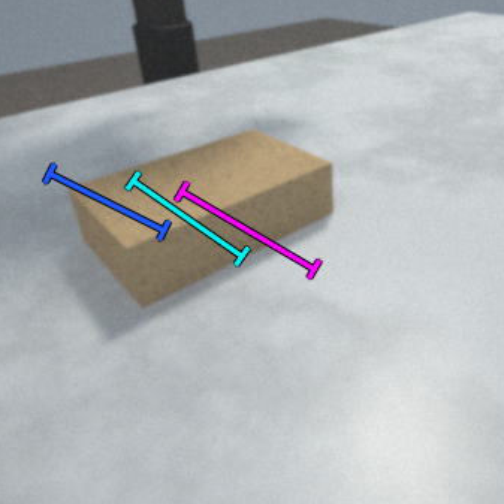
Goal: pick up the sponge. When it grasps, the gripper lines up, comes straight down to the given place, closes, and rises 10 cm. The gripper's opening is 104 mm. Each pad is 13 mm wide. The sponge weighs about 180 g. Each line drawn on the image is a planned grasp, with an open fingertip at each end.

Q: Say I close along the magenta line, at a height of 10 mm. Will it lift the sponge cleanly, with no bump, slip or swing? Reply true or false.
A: false
